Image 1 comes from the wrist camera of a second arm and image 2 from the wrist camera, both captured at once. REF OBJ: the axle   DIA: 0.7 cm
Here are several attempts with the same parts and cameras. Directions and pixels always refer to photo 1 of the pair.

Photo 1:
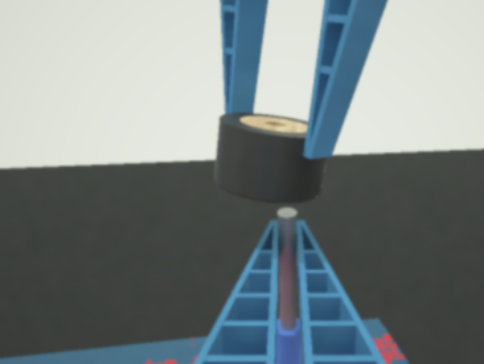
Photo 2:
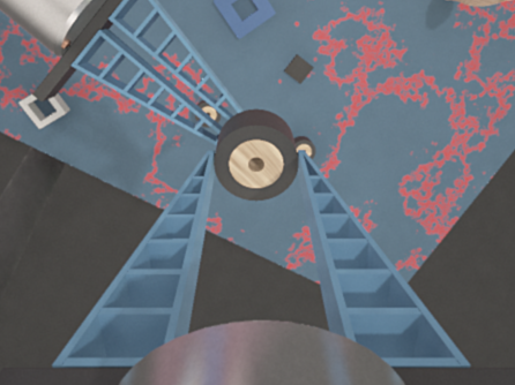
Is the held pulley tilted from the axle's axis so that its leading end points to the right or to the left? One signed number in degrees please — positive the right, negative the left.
-9
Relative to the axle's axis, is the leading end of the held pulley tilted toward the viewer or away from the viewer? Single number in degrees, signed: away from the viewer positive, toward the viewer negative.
-10
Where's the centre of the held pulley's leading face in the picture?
(267, 184)
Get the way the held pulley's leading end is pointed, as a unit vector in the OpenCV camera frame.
[-0.13, 0.93, 0.34]

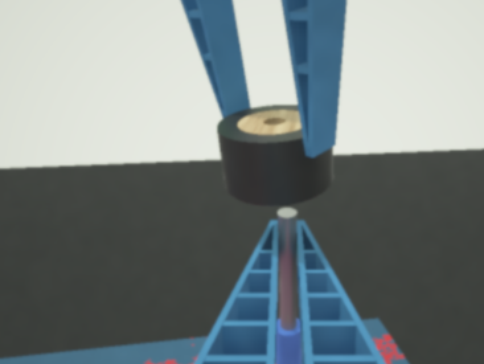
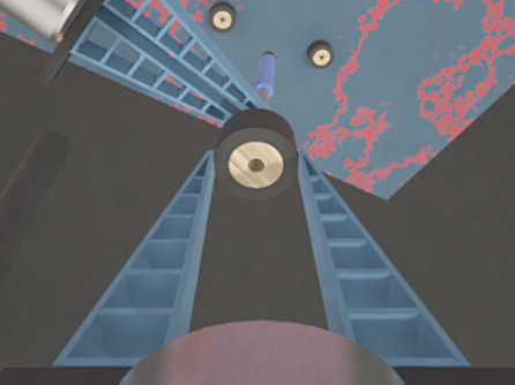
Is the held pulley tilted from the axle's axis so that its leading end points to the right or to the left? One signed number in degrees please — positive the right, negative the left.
+3
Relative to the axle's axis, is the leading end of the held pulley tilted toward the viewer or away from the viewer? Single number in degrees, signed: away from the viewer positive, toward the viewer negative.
-1
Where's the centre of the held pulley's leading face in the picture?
(279, 181)
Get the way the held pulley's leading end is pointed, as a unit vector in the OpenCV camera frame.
[0.07, 0.87, 0.48]

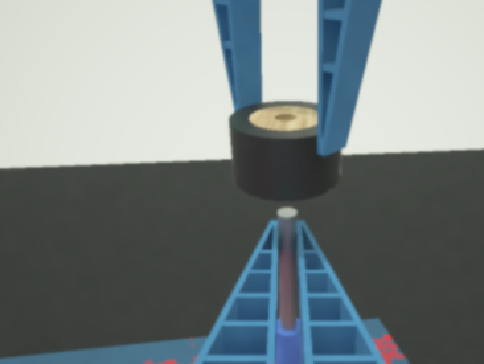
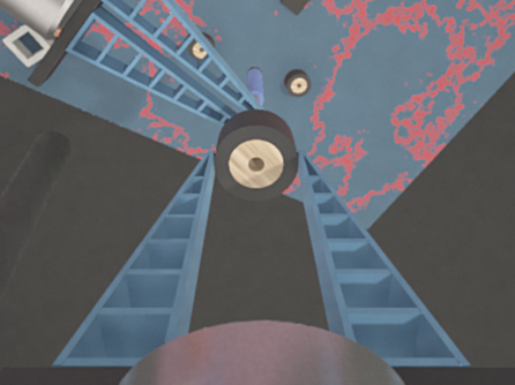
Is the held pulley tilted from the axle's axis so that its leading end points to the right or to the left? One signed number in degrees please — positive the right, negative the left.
0
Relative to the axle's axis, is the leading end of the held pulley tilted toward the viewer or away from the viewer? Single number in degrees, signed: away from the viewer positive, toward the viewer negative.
0
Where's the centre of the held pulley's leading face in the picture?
(286, 176)
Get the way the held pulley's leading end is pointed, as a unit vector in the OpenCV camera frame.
[0.01, 0.87, 0.50]
